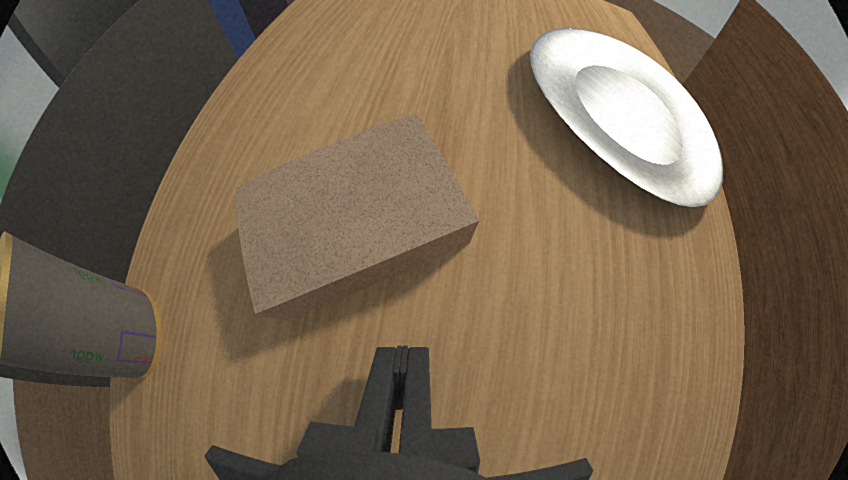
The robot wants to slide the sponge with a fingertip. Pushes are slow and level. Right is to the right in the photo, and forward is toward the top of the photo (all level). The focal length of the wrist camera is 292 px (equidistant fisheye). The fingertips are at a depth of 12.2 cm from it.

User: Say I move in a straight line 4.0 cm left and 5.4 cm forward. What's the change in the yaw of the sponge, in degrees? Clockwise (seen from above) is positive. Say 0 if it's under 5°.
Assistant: 24

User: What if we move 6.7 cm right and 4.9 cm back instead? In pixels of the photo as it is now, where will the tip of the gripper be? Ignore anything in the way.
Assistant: [546, 452]

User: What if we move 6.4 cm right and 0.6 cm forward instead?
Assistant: [541, 345]

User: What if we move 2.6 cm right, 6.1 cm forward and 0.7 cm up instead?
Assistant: [460, 229]

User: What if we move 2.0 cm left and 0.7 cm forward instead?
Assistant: [360, 348]
